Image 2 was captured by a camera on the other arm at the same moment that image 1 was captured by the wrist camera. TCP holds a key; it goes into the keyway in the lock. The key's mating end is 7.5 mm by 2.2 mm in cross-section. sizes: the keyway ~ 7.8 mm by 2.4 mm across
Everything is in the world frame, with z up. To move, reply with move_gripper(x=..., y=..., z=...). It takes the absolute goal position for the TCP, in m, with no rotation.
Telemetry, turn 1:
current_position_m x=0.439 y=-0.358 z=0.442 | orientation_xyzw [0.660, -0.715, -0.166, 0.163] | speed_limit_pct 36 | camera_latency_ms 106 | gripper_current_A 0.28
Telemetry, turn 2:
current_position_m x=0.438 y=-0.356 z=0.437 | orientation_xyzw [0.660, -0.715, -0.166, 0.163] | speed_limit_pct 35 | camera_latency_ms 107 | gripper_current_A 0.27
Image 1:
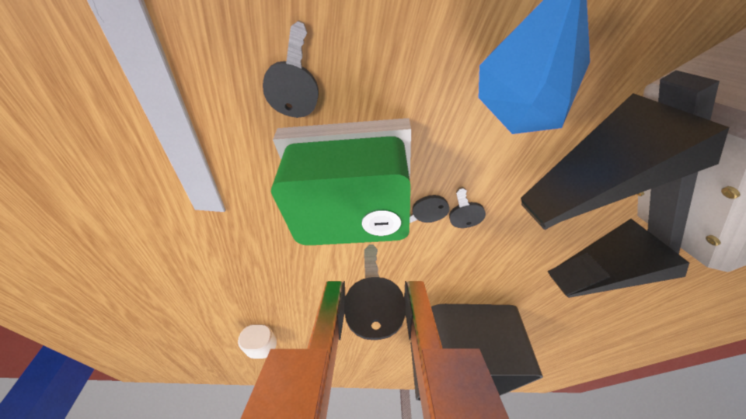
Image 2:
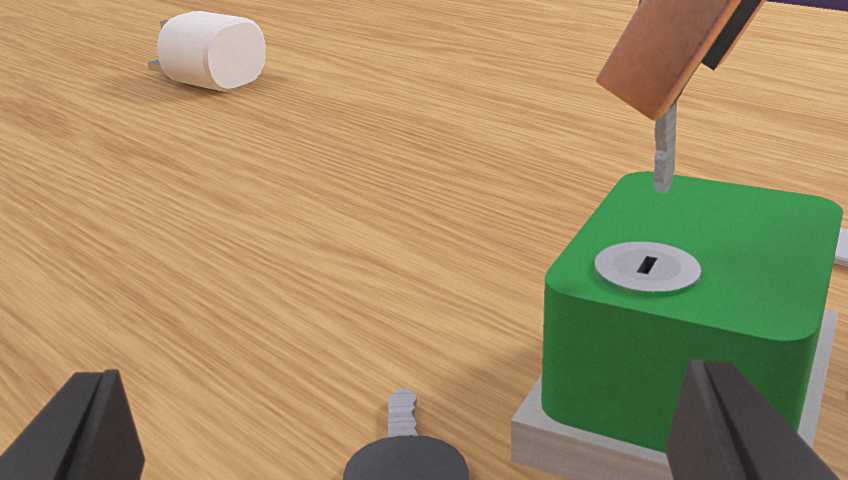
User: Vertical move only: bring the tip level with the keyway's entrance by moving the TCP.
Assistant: move_gripper(x=0.438, y=-0.356, z=0.423)

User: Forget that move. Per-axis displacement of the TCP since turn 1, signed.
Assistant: x=-0.001 y=0.002 z=-0.005

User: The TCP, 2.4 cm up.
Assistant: move_gripper(x=0.438, y=-0.356, z=0.461)
